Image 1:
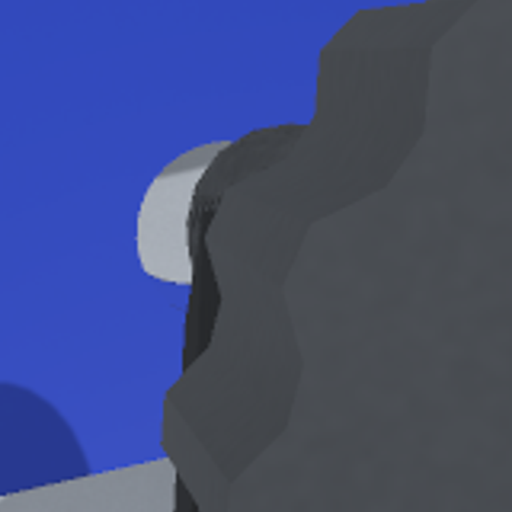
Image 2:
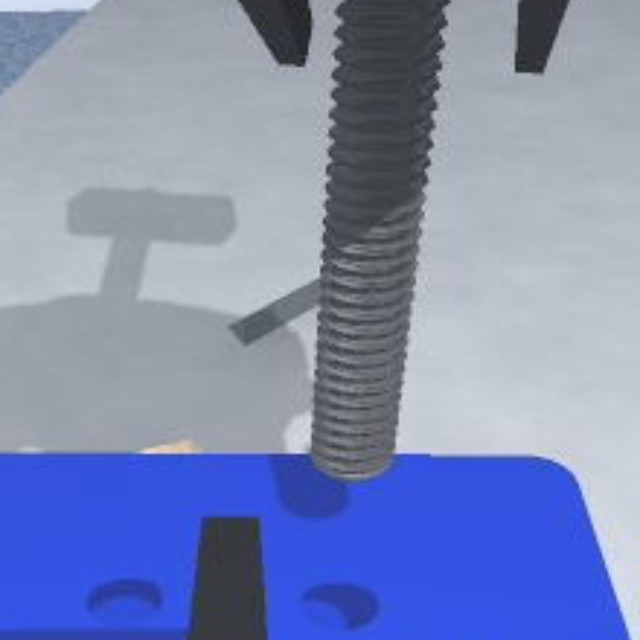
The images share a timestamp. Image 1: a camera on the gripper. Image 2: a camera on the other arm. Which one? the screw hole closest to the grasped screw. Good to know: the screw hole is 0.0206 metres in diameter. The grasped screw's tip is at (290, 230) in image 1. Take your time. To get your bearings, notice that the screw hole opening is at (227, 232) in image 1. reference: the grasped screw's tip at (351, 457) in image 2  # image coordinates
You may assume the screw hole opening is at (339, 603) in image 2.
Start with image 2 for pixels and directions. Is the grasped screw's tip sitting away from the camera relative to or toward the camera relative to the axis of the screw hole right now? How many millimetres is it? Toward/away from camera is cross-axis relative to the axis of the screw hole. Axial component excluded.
3.8 mm away
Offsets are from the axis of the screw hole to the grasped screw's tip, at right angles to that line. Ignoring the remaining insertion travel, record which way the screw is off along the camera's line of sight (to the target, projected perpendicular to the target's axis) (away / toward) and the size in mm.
Away, 3.8 mm
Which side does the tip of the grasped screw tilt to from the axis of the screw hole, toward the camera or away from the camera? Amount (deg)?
0.2° away
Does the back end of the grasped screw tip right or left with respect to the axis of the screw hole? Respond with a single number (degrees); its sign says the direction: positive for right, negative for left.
1.0
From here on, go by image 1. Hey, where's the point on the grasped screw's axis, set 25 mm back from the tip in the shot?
(349, 258)
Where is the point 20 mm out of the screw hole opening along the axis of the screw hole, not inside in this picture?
(253, 249)
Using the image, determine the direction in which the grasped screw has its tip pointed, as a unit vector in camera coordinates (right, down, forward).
[-0.02, -0.17, 0.99]
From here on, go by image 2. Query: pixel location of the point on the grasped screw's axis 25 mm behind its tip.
(360, 362)
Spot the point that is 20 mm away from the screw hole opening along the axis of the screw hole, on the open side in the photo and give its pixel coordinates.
(343, 543)
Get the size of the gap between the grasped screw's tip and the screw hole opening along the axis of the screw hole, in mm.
42.5
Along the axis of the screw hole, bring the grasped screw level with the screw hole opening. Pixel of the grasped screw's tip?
(342, 594)
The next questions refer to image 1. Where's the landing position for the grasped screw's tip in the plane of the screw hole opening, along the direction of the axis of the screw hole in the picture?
(228, 198)
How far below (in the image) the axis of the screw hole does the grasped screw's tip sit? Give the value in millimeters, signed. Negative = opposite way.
-3.9
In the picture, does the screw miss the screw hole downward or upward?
It misses upward in the picture.
